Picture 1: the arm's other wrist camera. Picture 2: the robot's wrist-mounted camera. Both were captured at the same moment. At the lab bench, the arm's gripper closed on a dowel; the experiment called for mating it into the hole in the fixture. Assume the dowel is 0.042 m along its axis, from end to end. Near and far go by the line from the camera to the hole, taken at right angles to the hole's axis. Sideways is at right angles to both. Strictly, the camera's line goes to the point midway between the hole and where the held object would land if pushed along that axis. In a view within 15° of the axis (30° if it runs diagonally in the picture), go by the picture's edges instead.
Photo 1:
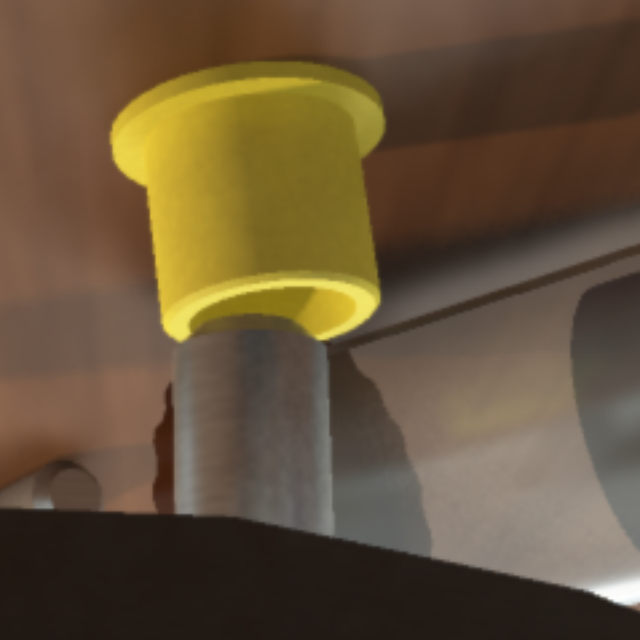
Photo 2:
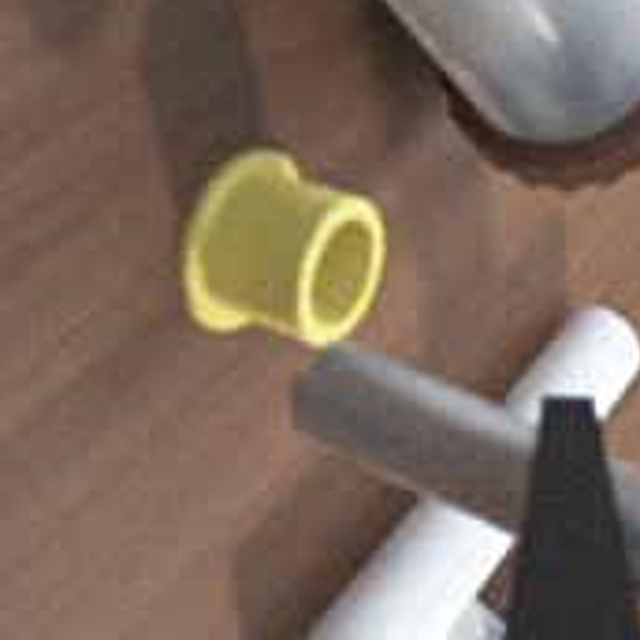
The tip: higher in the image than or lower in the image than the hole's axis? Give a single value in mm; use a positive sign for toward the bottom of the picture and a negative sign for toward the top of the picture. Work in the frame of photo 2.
+10.3

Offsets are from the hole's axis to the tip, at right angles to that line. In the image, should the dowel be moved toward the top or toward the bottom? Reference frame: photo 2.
Top

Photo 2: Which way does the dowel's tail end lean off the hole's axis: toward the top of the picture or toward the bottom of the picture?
Down

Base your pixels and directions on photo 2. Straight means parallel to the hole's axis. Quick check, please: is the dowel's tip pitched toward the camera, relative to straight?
Yes

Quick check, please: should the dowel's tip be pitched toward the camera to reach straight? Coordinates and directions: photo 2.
No

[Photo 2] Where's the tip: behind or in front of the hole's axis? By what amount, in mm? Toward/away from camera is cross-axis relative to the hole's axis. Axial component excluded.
In front, 6.7 mm

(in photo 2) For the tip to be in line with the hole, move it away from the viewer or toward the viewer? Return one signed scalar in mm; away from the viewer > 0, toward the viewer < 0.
+6.7

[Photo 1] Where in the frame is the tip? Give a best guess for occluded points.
(249, 330)

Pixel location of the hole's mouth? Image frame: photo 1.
(272, 317)

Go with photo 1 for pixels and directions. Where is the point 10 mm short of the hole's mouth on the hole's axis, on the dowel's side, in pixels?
(291, 463)

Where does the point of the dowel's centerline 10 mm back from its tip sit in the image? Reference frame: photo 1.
(253, 496)

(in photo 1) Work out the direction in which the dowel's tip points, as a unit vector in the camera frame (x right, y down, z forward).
[-0.04, -0.97, 0.24]

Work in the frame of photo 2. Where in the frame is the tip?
(310, 381)

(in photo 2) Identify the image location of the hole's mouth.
(343, 271)

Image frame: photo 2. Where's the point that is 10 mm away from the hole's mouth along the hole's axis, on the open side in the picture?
(423, 299)

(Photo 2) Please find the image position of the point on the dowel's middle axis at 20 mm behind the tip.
(494, 466)

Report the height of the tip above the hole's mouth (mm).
4.8 mm

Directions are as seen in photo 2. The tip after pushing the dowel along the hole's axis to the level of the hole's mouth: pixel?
(271, 365)

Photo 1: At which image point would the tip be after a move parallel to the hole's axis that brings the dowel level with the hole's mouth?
(239, 254)

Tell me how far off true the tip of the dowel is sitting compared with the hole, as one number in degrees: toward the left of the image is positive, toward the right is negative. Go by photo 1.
-6°

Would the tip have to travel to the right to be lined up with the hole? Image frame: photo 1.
Yes
